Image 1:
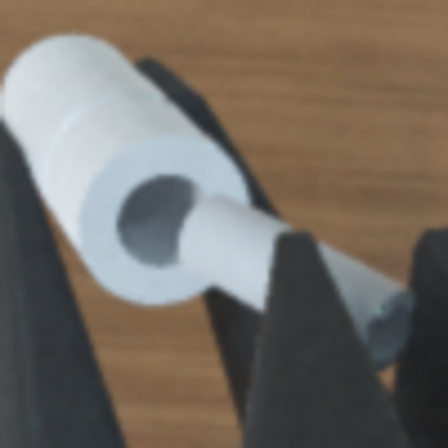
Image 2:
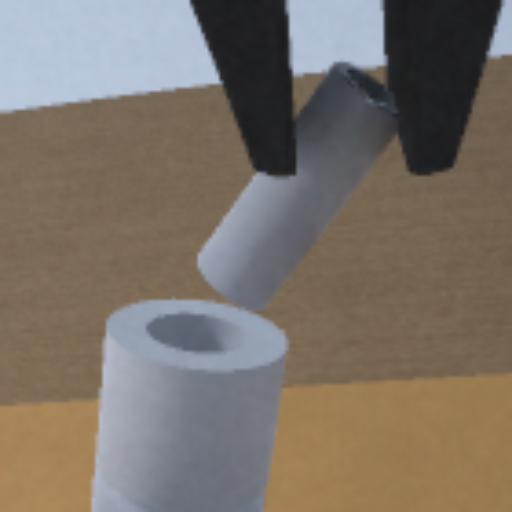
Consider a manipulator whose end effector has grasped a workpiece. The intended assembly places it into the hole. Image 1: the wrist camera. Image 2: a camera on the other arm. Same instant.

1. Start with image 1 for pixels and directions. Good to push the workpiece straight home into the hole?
No. Swing the workpiece's back end 28° to the left and 6° toward the top of the picture, pivoting on its tip. Move the workpiece 2.2 mm to the left and 0.5 mm toward the bottom of the picture. Then push it straight in.
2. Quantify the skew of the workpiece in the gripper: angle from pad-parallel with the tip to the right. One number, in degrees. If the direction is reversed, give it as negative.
-36
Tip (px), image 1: [208, 232]
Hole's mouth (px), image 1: [164, 221]
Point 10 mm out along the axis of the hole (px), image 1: [201, 267]
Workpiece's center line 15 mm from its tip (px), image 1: [356, 312]
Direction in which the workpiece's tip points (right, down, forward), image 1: [-0.55, -0.36, 0.75]
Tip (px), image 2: [231, 281]
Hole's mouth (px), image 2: [197, 332]
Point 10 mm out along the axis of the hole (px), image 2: [208, 206]
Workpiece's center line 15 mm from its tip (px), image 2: [345, 126]
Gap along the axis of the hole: 4.3 mm
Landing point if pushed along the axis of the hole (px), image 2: [226, 333]
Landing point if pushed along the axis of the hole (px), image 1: [192, 214]
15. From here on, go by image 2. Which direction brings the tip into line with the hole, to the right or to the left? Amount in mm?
Left, 2.3 mm
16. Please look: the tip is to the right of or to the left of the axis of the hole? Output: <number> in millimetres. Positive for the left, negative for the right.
-2.3
